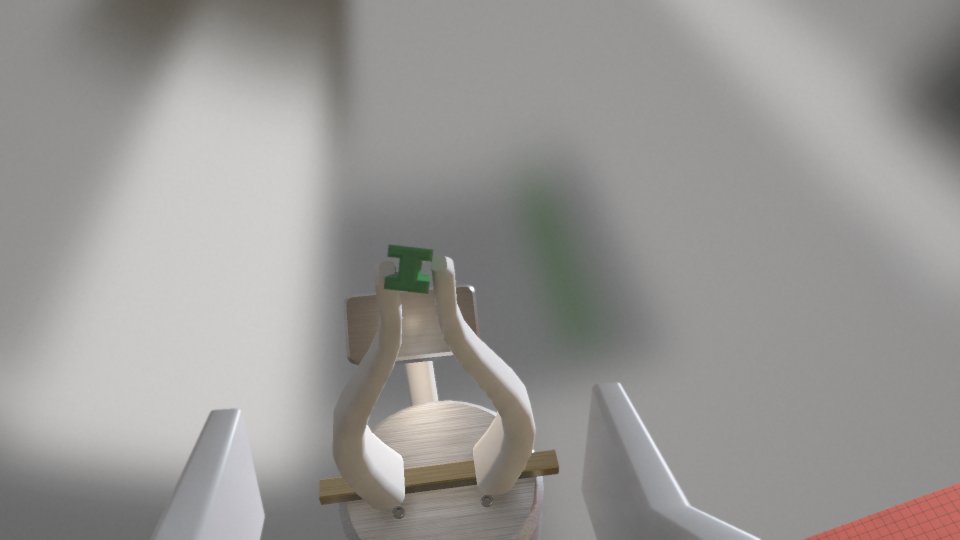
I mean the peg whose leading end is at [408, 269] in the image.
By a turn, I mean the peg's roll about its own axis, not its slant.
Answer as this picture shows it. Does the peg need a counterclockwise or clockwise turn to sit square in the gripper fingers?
counterclockwise

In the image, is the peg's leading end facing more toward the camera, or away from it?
toward
